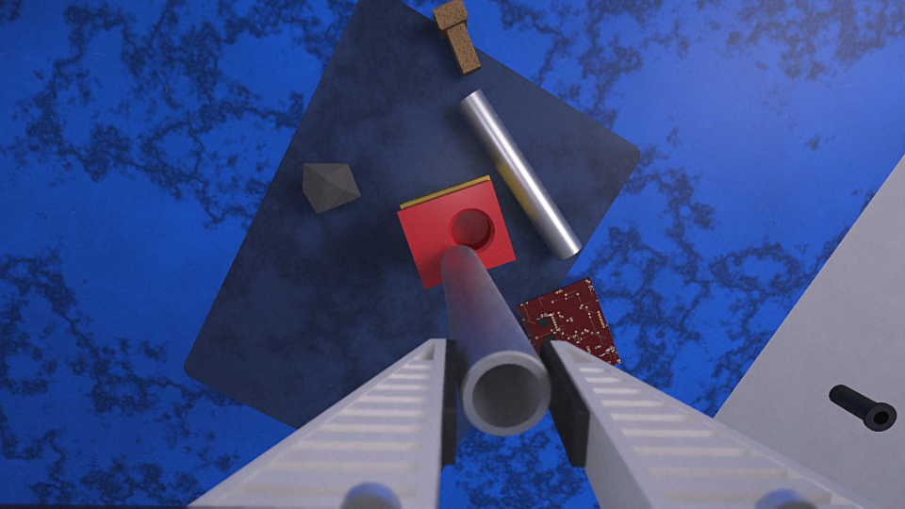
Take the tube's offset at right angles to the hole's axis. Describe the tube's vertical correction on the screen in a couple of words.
Move it up

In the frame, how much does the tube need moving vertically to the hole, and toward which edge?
15.5 mm, toward the top edge

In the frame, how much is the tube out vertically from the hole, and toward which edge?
15.5 mm, toward the bottom edge

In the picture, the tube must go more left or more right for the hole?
More right

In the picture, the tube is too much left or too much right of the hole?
Too much left

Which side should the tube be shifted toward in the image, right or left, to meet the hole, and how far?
Right, 5.5 mm

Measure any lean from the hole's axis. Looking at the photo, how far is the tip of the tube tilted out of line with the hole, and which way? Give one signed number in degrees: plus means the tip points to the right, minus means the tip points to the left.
-4°

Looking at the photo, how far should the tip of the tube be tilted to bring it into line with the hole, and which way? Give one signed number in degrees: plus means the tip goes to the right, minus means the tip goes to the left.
4°

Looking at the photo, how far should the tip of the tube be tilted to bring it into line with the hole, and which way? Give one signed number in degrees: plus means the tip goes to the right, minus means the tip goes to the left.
4°
